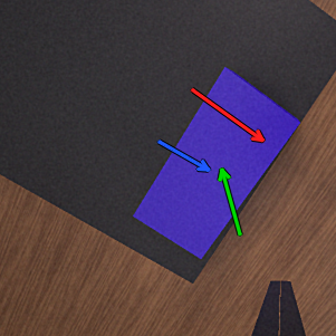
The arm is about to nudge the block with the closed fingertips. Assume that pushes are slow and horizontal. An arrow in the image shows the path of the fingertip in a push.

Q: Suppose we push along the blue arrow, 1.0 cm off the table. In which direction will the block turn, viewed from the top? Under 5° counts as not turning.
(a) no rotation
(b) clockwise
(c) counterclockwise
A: c
